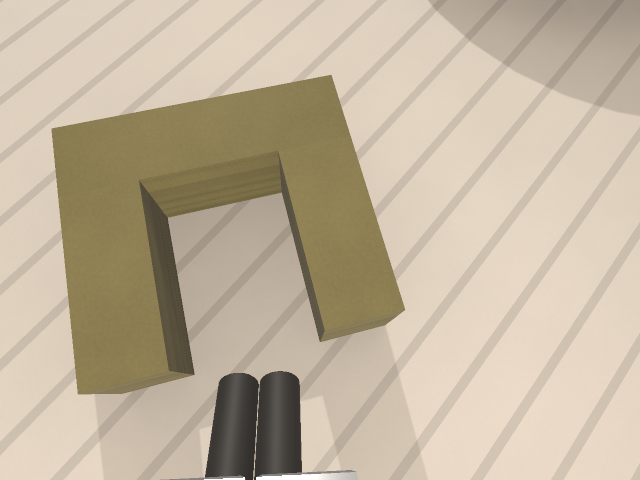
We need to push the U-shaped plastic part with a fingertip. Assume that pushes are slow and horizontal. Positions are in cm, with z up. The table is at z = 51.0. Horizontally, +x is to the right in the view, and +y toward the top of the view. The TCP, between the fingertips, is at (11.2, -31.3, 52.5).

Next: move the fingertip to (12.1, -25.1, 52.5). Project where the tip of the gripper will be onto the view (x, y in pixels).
(297, 165)

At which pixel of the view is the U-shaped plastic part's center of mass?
(224, 216)

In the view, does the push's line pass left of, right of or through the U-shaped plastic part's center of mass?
Right of it

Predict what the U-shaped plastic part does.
It slides, and turns counterclockwise by about 15° (seen from above).
